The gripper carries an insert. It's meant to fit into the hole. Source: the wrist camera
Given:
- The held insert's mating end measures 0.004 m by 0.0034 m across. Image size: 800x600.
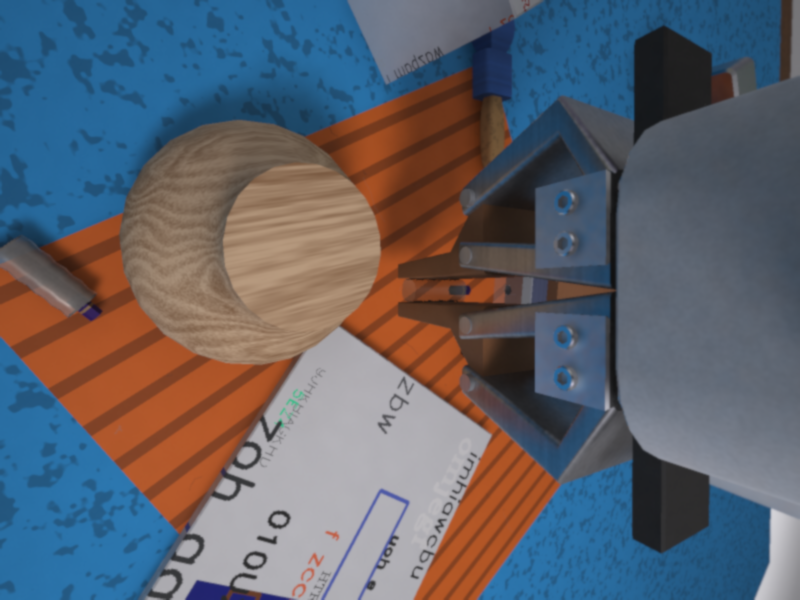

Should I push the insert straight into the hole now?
Yes. It's lined up and straight, so guide it straight in.
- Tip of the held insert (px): (467,290)
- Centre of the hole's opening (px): (507,290)
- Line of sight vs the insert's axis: 50°
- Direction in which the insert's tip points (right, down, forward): [0.86, -0.01, 0.51]
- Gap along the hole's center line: 20.6 mm
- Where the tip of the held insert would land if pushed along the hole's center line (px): (507,290)
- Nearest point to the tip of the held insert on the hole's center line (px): (467,290)
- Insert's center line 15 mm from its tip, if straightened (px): (435,290)
